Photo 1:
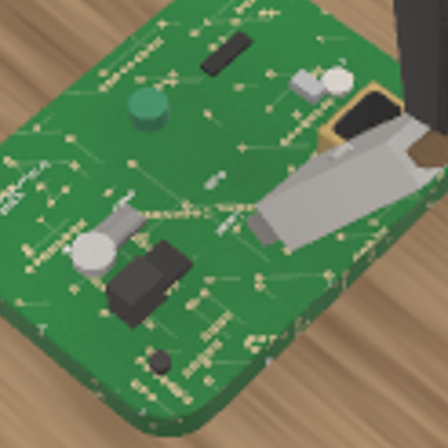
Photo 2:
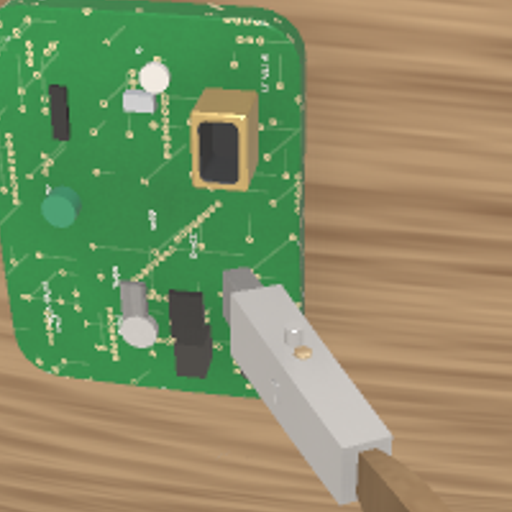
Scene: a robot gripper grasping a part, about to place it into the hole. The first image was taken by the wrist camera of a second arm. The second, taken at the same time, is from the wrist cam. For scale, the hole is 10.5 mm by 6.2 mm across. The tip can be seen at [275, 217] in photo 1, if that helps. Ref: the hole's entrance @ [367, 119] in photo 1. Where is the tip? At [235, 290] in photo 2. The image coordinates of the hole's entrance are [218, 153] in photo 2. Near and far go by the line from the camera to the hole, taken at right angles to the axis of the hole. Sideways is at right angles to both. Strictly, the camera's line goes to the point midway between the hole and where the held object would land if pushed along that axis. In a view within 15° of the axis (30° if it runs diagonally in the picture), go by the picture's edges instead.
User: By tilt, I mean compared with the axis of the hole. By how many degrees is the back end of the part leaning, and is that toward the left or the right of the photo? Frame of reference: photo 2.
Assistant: 28°, toward the right.
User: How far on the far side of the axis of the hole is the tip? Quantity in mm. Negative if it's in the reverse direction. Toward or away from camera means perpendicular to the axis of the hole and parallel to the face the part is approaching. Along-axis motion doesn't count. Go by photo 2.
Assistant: 22
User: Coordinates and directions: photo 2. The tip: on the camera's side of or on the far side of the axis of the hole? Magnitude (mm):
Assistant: 22 mm to the far side
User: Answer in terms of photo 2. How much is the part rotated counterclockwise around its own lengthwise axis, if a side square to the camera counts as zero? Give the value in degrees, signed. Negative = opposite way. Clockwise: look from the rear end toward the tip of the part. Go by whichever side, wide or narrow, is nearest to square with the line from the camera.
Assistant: -29
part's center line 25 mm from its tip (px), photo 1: [346, 182]
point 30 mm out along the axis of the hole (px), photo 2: [174, 247]
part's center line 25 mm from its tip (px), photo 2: [293, 372]
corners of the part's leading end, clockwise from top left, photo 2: [222, 270], [248, 266], [248, 310], [222, 315]
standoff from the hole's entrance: 2 mm
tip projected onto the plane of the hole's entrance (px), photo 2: [237, 284]
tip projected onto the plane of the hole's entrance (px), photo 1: [274, 225]
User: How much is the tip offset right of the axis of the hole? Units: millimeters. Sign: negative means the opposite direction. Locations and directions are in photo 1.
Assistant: -13
